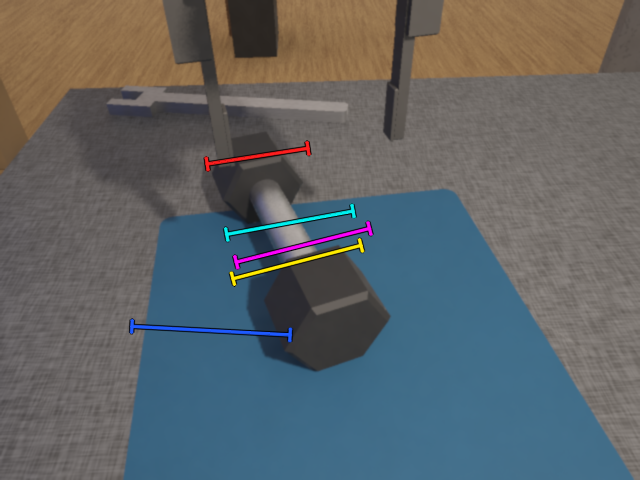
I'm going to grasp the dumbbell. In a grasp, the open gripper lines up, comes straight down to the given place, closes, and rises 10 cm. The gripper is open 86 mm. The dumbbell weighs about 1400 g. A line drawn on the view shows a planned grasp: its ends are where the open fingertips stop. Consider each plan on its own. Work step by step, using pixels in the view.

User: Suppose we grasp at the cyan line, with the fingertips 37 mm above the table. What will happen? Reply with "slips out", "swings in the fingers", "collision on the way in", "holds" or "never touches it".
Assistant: Open fingertips: (226, 234) and (353, 211)
Way in: clear.
The fingers overlap it by 2 mm from their tips.
They meet a corner or a slope.
That's too steep for friction to hold.
Answer: slips out

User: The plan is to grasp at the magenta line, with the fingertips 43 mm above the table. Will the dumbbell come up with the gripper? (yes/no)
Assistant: Open fingertips: (236, 262) and (369, 228)
Way in: clear.
Between the pads: nothing. They close 4 mm short of it.
Answer: no
